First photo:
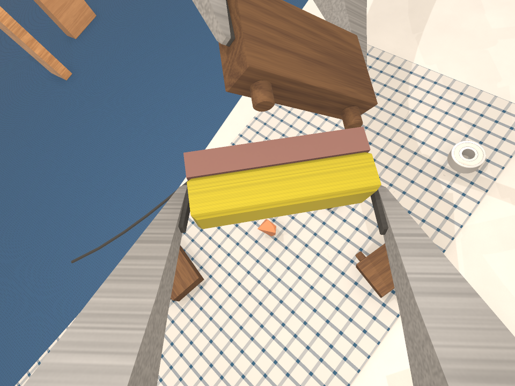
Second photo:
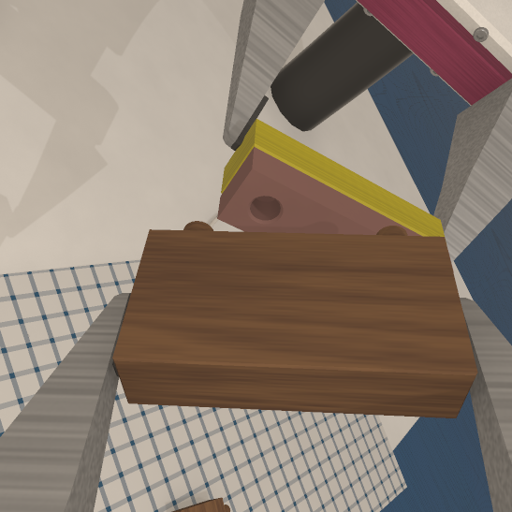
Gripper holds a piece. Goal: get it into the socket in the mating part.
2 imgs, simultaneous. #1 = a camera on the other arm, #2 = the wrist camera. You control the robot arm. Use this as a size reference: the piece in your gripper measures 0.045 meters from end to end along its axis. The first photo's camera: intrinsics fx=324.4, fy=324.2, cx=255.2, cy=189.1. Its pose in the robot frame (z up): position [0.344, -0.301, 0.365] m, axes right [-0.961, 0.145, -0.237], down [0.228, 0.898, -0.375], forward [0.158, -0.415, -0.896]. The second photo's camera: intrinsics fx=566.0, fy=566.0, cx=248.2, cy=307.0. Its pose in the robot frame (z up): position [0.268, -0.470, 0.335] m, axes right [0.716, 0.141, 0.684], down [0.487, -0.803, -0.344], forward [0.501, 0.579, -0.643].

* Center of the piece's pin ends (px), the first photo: (313, 117)
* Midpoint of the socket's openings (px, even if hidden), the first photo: (273, 150)
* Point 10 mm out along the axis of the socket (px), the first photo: (268, 127)
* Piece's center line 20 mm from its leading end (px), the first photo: (303, 73)
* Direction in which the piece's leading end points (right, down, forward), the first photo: [0.15, 0.94, -0.29]
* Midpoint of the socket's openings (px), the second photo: (339, 246)
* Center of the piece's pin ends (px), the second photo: (294, 233)
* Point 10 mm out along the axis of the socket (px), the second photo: (341, 273)
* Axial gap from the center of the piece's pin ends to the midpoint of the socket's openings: 9.0 mm
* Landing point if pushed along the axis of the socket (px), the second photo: (294, 209)
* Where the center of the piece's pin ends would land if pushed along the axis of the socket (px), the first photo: (319, 139)
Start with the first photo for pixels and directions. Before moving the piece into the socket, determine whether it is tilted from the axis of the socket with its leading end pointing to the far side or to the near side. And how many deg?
0°
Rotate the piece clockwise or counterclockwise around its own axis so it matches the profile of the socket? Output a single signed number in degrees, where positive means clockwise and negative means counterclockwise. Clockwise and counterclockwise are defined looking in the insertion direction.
31
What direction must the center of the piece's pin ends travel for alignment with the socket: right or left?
Left
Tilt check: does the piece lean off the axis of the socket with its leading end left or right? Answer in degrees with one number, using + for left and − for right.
1
